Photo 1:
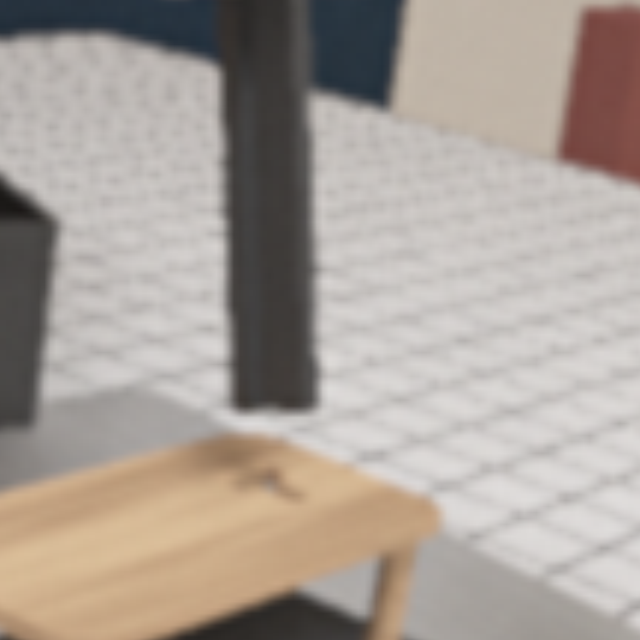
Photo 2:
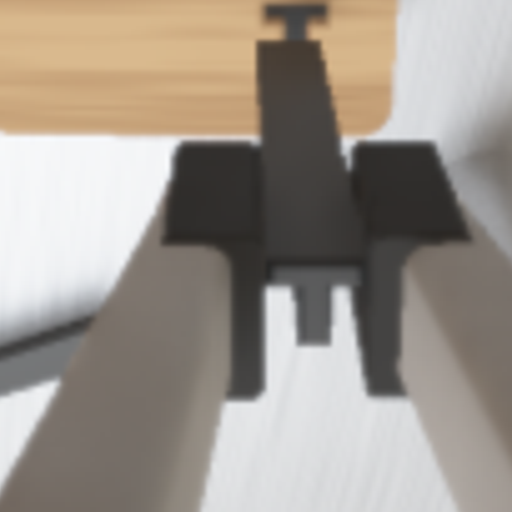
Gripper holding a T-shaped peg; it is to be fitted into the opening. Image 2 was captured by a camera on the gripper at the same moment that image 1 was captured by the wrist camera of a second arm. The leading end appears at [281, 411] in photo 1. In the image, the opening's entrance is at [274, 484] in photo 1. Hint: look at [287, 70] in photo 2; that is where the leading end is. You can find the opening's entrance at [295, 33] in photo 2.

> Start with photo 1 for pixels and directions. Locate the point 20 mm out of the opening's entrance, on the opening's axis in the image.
[295, 348]
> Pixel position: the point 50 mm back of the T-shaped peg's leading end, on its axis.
[271, 44]
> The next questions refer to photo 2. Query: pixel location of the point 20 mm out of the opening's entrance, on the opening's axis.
[297, 97]
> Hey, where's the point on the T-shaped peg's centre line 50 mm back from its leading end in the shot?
[301, 189]
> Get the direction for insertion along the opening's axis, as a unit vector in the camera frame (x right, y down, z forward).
[0.03, -0.40, 0.91]
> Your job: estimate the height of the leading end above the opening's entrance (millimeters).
11.2 mm
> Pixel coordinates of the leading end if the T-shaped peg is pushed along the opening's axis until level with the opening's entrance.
[287, 35]
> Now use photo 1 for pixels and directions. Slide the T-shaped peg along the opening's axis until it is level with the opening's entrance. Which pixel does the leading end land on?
[269, 487]
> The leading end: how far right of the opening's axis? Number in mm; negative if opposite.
-0.5
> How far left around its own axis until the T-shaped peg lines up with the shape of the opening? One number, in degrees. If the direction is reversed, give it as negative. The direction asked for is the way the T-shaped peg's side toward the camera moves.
-0.2
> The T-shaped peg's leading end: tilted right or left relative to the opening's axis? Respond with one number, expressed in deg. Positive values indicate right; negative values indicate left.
+10.0
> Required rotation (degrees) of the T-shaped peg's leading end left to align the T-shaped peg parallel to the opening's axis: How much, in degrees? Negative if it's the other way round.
+10.0
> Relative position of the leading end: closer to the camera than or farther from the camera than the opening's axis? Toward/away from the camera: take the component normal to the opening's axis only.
closer
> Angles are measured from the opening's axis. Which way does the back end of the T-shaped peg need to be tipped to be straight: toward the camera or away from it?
The back end needs to be tipped toward the camera.
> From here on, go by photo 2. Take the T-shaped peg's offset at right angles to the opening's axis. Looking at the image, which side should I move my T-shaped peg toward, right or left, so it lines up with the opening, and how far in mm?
Right, 1.4 mm
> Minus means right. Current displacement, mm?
1.4 mm
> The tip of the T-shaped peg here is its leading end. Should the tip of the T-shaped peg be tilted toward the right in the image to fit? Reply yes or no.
yes
